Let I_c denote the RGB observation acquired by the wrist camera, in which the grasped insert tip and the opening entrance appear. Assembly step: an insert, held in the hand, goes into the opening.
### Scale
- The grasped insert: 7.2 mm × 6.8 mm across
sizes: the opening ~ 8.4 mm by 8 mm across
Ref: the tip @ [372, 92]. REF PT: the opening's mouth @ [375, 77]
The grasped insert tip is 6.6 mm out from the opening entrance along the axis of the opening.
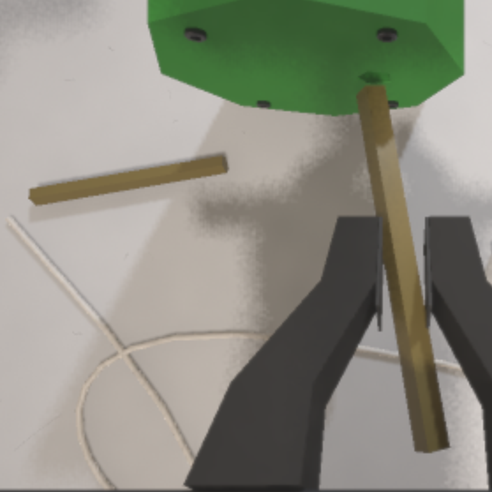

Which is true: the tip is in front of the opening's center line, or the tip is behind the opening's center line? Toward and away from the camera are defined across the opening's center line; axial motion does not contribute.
In front

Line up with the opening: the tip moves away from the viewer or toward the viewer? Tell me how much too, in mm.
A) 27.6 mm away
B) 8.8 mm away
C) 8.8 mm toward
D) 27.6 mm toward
B

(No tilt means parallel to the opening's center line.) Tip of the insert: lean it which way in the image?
Right

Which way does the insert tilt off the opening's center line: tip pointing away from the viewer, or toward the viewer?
Away

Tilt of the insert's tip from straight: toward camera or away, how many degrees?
Away, 13°
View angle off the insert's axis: 60°
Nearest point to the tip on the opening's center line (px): [375, 104]
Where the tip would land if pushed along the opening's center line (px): [372, 64]
